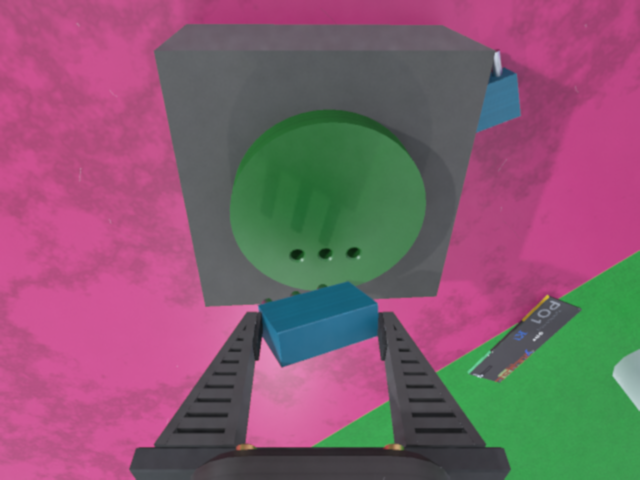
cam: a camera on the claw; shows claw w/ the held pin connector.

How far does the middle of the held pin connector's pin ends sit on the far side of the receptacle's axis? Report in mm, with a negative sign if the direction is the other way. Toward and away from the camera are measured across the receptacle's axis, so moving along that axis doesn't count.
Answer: 8.9

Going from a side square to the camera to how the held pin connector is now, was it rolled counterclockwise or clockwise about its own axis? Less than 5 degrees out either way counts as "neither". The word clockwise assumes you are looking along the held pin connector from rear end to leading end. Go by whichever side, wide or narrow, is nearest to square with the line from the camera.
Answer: Clockwise

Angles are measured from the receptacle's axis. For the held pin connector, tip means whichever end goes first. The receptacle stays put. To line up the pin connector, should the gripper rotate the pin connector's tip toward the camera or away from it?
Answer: Rotate the tip 17° toward the camera.

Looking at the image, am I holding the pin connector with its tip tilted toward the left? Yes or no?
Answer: Yes

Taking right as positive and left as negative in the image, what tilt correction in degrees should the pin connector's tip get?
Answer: 21°
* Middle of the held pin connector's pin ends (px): [295, 296]
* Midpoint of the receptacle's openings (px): [325, 254]
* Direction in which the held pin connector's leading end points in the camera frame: [-0.41, -0.26, 0.88]
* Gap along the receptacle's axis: 14.0 mm
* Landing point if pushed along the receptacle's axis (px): [294, 274]
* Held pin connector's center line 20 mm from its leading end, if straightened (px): [296, 333]
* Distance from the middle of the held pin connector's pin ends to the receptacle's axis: 16.8 mm
